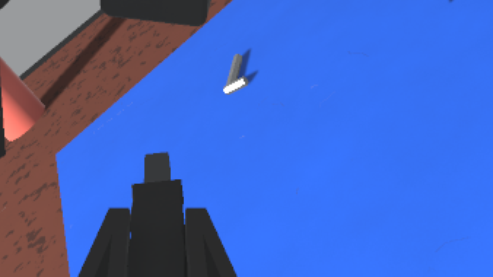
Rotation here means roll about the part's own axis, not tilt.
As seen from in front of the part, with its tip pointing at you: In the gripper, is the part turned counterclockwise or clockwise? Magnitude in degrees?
clockwise, 7°
